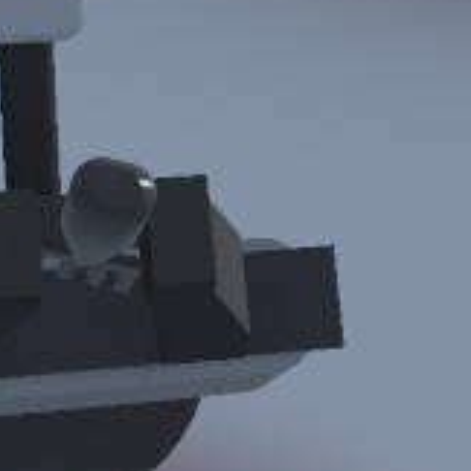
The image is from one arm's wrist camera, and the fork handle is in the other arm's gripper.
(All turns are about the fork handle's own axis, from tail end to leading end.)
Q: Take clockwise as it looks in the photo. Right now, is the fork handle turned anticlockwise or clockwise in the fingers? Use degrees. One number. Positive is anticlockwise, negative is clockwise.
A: -17

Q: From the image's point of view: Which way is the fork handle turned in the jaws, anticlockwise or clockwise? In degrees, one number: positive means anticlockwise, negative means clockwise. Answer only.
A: -17
